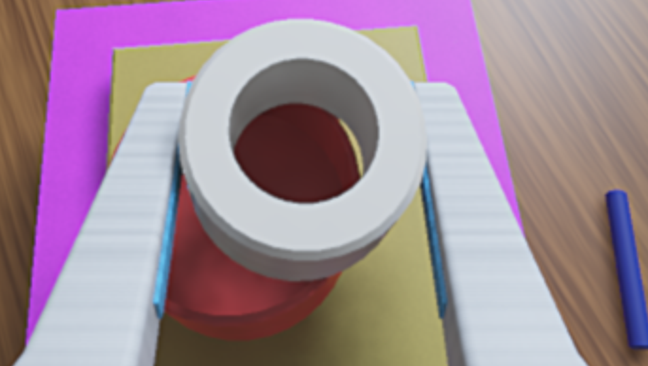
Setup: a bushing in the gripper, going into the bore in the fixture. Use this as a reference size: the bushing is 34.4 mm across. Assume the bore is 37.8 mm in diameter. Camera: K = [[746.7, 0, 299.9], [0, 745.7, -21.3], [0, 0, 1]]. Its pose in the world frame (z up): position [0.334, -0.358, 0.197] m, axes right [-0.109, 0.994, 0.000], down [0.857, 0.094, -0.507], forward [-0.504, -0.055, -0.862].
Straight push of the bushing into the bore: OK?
No. Tilt the bushing's top 3° left, pivoting on its leading end. Shift the bushing 10 mm left. Then guide it straight in.

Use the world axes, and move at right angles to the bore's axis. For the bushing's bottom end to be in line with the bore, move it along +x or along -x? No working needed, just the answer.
+x

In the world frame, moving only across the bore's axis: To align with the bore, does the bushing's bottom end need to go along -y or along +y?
-y

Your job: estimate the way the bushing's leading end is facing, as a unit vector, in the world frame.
[0.00, -0.06, -1.00]

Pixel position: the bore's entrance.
(233, 185)

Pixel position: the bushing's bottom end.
(297, 165)

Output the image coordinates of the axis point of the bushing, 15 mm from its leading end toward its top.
(302, 134)

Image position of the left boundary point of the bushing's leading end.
(188, 181)

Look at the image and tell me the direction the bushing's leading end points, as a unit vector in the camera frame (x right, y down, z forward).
[-0.06, 0.50, 0.86]

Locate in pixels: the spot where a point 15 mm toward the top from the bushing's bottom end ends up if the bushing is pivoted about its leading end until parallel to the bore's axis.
(296, 134)

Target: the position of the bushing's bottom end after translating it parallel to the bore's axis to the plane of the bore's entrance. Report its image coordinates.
(297, 167)
